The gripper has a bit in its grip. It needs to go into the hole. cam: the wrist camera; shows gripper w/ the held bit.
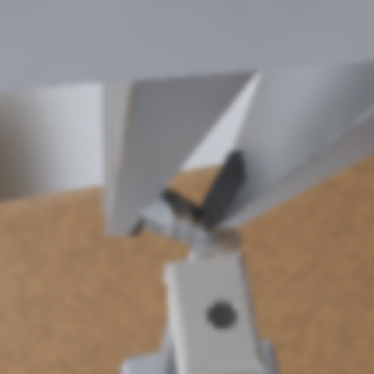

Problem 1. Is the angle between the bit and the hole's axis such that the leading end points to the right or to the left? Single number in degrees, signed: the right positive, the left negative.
+6
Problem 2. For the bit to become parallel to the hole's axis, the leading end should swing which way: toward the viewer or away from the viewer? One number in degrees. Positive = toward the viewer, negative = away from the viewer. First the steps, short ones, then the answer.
Leading end at (226, 240)
50 mm back along its center line: (191, 224)
If it were straight, that would be at (233, 126)
The difference has a component of 92.4 px toward the viewer
At about 5.66 px/mm, that's 92.4 / 5.66 = 16.3 mm
Its back end leans asin(16.3 / 50) = 19° that way, so its leading end points away from the viewer
=> +19
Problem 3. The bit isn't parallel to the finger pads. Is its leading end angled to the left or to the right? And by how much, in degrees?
18 deg right
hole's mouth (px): (222, 314)
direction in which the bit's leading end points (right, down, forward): [0.33, 0.03, 0.94]
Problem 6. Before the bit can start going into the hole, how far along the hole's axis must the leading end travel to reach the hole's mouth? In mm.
Hard to tell at this size: roughly 28 to 56 mm. A closer look would settle it.
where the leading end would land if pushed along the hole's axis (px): (221, 312)
